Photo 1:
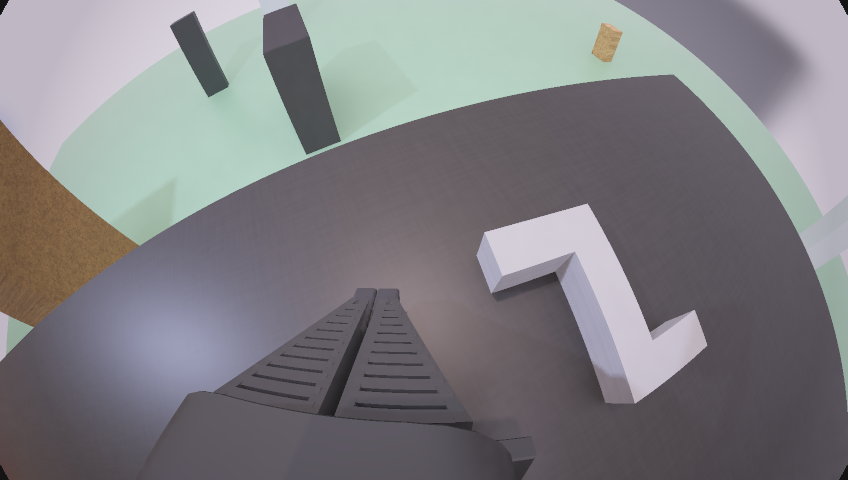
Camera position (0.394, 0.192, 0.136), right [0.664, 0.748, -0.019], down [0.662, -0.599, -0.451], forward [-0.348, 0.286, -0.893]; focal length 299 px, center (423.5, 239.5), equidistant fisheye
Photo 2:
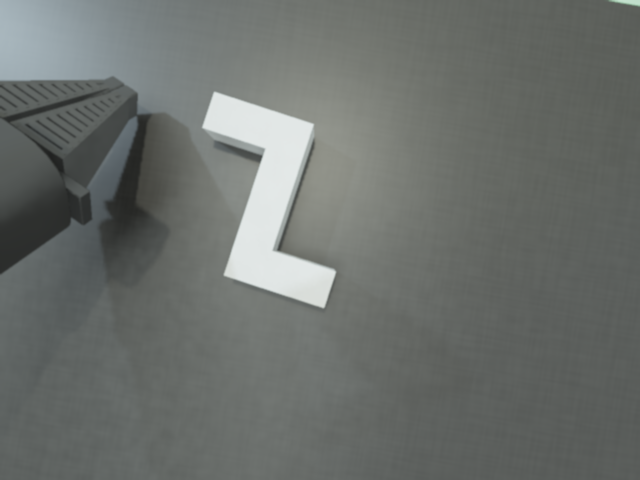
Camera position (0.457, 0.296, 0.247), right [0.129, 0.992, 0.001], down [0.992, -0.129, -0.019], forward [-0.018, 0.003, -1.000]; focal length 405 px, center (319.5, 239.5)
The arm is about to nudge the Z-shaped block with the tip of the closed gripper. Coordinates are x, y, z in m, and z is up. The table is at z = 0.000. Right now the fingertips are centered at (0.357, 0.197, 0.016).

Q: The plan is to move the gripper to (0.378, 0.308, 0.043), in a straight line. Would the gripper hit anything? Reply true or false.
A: true
